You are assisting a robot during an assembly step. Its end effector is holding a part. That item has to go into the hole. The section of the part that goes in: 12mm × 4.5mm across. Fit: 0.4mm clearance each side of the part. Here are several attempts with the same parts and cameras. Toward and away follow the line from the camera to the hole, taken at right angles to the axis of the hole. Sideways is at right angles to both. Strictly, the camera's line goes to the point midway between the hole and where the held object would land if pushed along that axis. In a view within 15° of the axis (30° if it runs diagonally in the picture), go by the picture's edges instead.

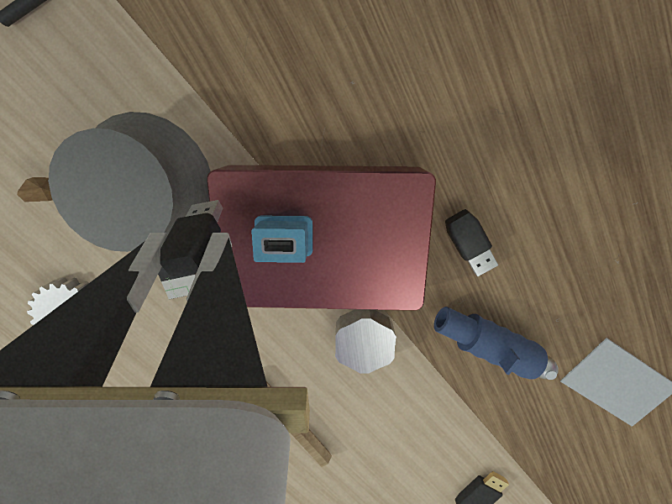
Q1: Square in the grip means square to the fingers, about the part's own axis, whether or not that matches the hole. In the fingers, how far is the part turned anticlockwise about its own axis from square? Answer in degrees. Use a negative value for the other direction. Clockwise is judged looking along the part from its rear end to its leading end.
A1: +12

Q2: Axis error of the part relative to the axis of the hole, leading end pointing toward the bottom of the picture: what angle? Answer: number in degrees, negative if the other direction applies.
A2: -24

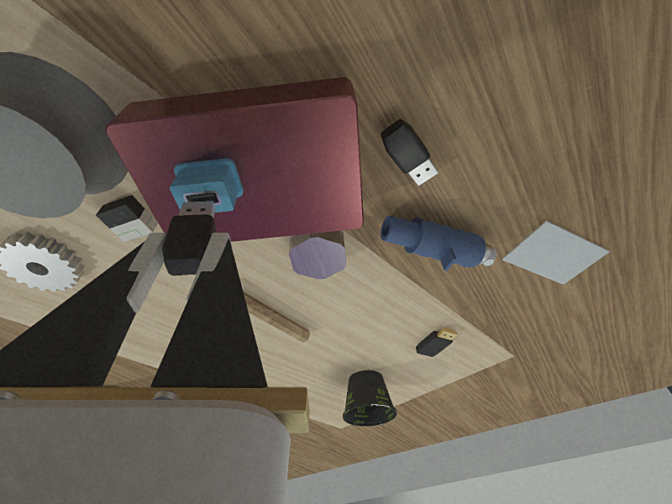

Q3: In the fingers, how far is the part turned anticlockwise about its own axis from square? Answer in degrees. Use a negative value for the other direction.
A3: -3

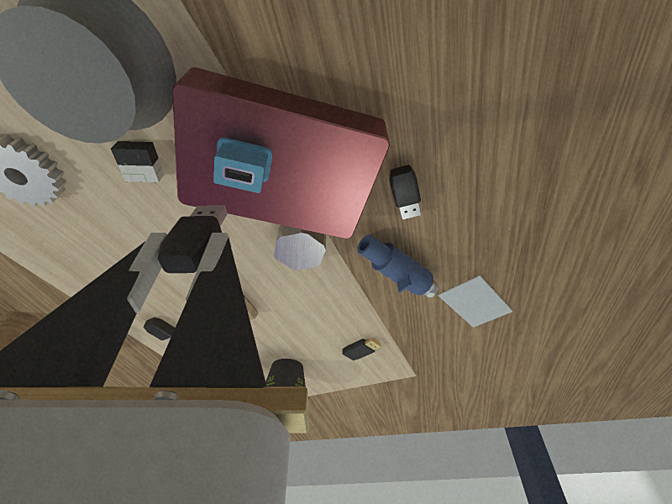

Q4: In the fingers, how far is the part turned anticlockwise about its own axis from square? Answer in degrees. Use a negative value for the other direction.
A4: +4

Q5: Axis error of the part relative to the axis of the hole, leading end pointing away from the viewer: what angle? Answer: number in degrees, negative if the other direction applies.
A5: +3

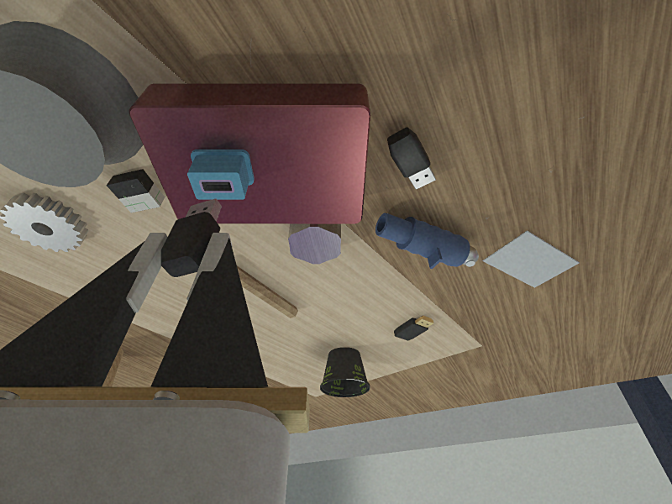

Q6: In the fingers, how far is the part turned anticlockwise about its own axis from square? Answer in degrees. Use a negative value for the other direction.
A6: +18

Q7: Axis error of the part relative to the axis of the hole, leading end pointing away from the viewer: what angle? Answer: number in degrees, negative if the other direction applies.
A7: +4

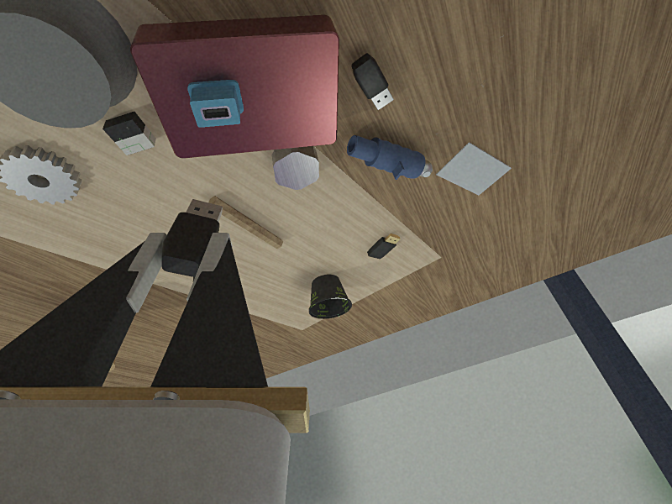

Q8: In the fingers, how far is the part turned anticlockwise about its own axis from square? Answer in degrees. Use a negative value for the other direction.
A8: -18

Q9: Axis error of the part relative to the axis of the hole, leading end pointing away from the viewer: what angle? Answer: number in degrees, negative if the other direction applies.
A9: +7

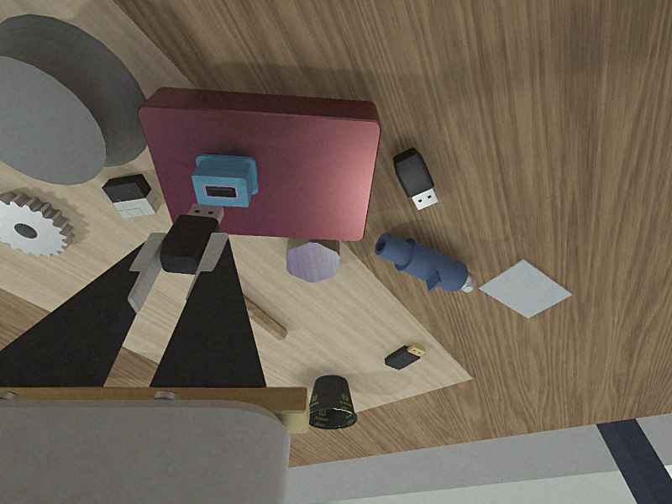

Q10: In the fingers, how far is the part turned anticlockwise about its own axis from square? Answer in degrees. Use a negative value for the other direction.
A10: -6

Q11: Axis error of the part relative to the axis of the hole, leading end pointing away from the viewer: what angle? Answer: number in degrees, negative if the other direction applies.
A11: +3

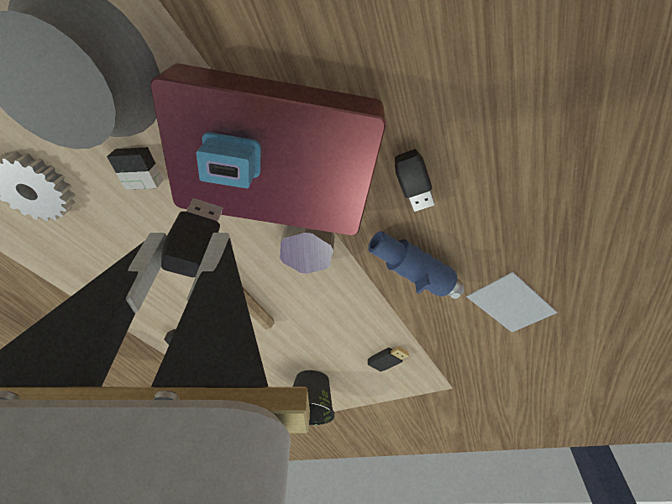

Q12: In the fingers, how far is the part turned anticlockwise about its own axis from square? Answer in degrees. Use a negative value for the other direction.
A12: -23

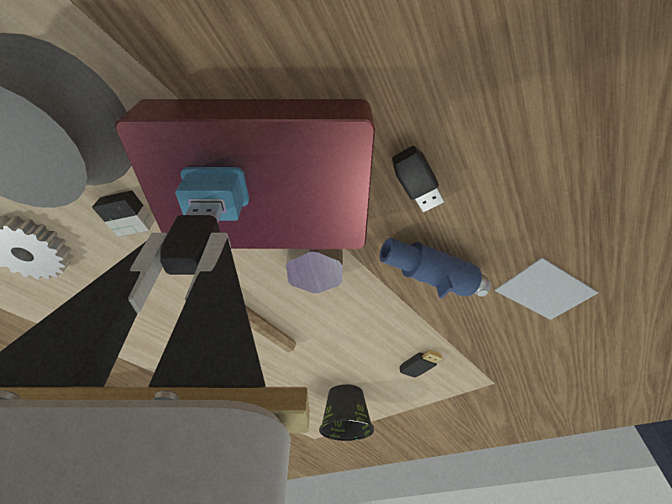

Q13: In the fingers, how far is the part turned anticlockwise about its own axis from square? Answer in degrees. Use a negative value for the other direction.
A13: 0

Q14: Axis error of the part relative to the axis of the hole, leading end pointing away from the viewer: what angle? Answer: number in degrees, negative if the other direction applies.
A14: 0
